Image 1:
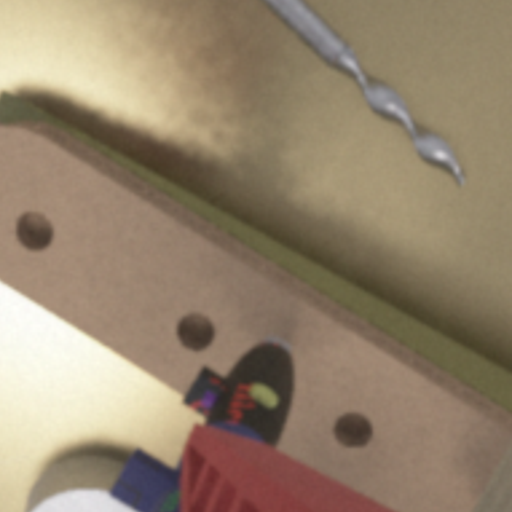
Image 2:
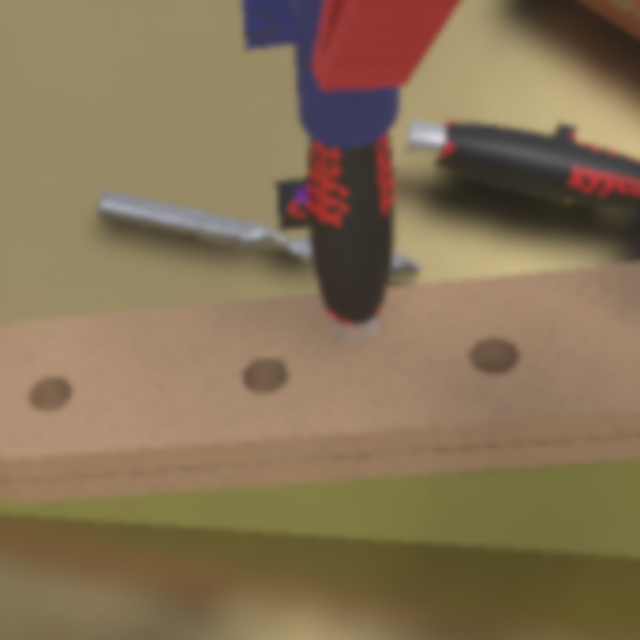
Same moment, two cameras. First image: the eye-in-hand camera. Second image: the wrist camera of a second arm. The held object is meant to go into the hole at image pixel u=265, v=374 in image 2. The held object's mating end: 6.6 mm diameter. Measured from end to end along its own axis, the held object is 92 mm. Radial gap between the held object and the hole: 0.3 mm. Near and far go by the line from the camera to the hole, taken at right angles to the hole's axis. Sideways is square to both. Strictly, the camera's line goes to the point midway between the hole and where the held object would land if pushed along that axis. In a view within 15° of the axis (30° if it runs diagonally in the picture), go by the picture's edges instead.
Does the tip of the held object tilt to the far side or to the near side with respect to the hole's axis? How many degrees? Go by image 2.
3° to the far side
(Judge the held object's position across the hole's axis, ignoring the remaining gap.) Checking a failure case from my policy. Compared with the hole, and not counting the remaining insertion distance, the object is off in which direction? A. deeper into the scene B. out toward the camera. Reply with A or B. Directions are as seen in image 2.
A
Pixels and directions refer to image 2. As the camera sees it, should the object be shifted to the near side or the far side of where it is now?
the near side
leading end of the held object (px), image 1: (274, 353)
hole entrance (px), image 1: (195, 332)
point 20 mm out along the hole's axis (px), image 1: (173, 363)
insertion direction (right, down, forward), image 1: [0.17, -0.40, 0.90]
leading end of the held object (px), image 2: (354, 327)
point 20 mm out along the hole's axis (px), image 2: (254, 290)
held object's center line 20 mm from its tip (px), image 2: (352, 245)
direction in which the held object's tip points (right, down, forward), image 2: [0.20, 0.54, 0.82]
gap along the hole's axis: 2.9 mm
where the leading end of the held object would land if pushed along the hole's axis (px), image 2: (354, 339)
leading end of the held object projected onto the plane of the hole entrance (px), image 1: (276, 349)
